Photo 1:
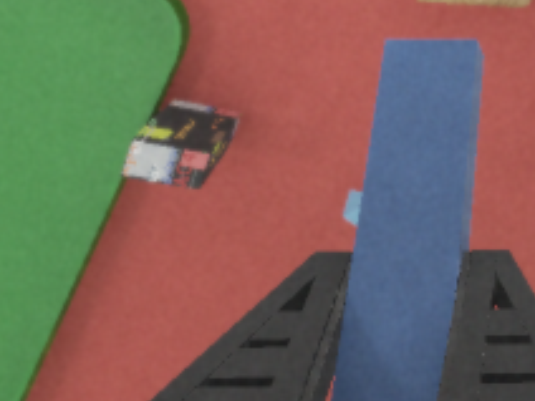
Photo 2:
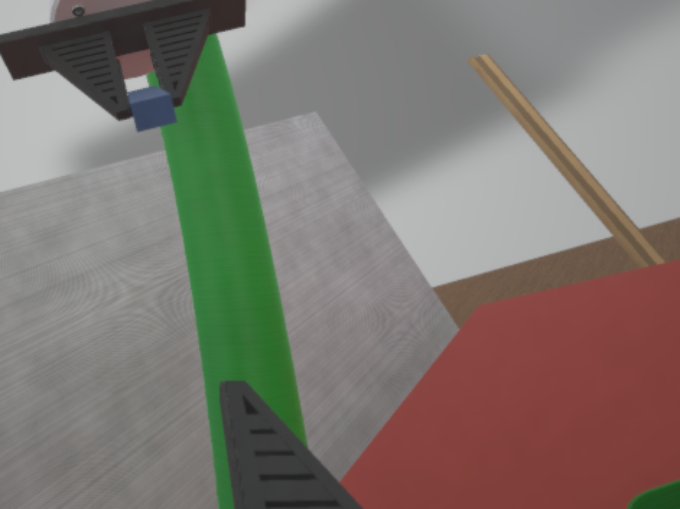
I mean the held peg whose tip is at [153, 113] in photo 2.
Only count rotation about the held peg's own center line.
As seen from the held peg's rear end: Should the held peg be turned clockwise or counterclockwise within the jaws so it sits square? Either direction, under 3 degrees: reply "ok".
ok
